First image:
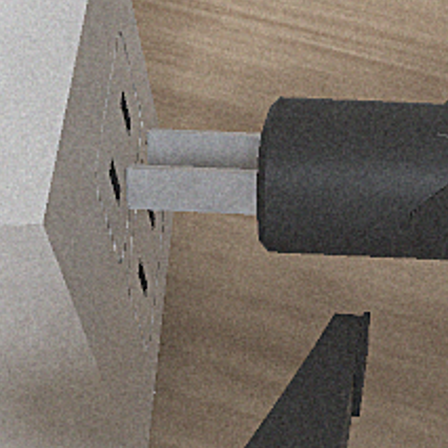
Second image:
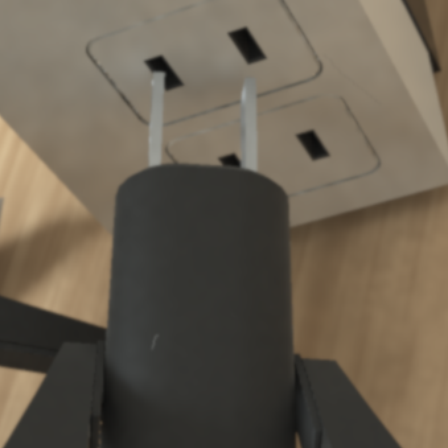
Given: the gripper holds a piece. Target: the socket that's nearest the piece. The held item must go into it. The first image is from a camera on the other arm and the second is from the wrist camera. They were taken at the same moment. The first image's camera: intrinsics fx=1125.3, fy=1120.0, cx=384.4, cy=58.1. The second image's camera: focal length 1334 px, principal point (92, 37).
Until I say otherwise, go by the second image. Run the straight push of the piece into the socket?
Not yet. Swing the piece's tail end 4° right, pivoting on its tip. Turn it 28° counterclockwise, as seen from its tail end. Shift the piece 1 mm right and 3 mm to the near side. Then guide it straight in.
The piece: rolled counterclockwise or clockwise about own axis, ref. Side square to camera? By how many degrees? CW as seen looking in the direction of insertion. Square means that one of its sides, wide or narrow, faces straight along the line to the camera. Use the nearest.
4° clockwise
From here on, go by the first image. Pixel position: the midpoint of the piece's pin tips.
(137, 167)
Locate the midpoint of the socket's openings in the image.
(120, 146)
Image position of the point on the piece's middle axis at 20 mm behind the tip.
(273, 173)
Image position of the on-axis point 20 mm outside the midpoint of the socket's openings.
(258, 143)
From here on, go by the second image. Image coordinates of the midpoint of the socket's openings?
(205, 59)
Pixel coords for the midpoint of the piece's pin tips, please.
(202, 86)
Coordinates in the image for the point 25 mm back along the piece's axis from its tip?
(200, 241)
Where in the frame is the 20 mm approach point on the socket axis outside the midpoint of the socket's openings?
(215, 177)
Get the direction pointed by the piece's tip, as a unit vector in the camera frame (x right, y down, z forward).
[0.07, -0.78, 0.63]
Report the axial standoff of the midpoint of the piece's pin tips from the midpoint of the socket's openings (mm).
2
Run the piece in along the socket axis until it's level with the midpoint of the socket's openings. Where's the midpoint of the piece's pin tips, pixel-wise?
(201, 74)
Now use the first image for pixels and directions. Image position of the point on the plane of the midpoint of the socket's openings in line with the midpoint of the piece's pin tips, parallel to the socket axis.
(122, 167)
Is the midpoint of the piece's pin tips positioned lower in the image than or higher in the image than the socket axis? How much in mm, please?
3 mm lower
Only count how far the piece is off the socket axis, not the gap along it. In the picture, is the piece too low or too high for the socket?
It's too low in the picture.
